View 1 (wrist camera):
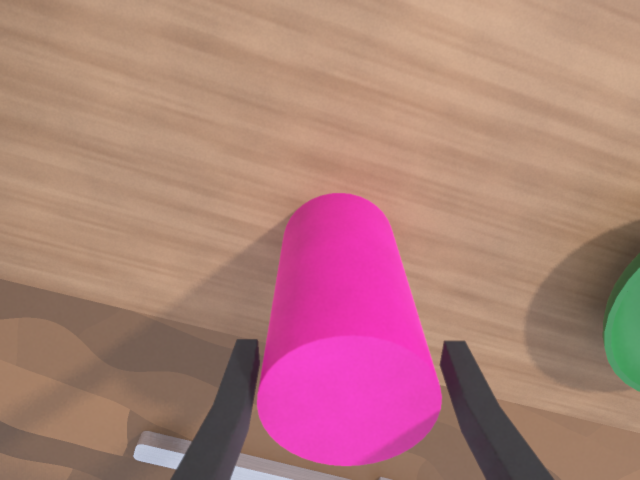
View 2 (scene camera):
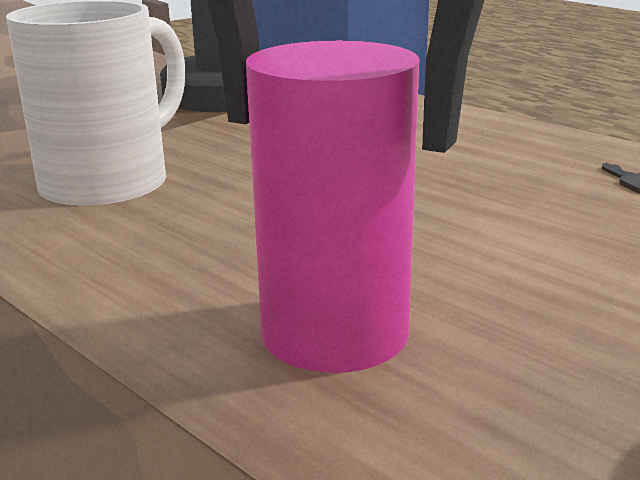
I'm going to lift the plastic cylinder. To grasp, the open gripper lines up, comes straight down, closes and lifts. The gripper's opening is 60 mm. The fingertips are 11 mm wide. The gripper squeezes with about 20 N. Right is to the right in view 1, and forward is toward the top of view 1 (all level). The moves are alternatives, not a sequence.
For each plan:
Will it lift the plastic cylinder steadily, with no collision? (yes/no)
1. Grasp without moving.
yes
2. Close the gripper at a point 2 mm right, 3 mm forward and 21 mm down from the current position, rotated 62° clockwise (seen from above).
yes
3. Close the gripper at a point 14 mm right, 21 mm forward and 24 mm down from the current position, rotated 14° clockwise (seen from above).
no
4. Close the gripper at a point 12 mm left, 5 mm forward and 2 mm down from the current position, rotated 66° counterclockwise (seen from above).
yes
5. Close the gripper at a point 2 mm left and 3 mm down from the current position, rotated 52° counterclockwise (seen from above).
yes
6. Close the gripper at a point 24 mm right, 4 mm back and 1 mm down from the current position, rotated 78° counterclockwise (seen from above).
no
